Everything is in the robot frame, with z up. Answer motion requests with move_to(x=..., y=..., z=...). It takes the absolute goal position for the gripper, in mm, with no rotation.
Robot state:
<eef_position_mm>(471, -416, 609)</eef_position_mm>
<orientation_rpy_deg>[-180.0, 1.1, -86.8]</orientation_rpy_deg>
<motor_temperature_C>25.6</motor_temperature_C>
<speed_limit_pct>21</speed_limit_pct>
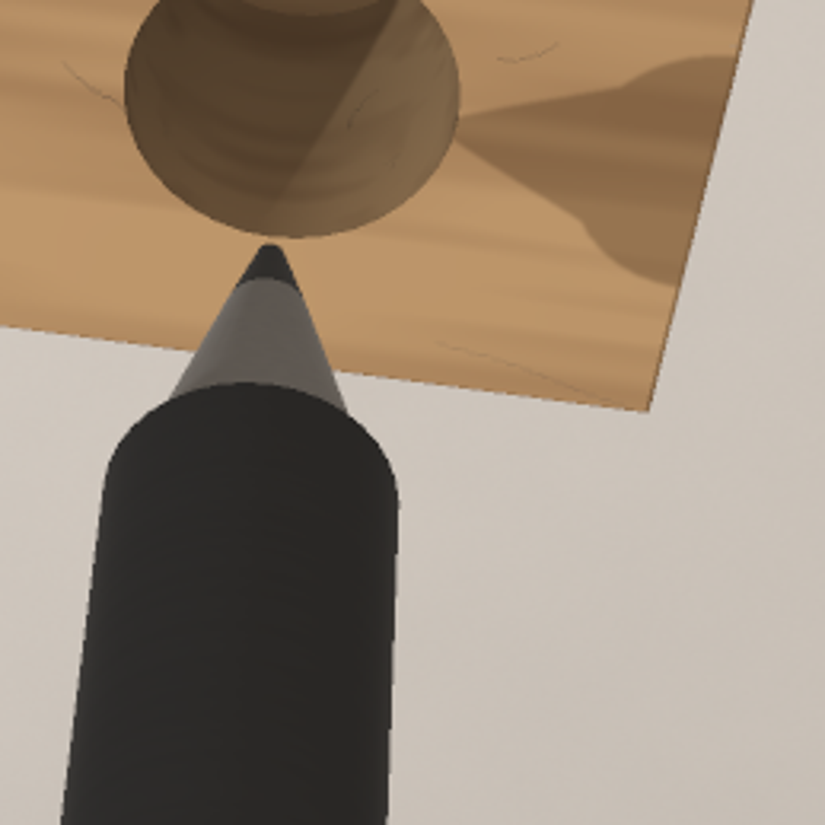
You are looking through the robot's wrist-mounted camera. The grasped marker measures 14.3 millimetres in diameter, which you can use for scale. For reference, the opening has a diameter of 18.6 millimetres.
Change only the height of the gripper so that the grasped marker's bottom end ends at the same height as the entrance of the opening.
move_to(x=471, y=-416, z=594)
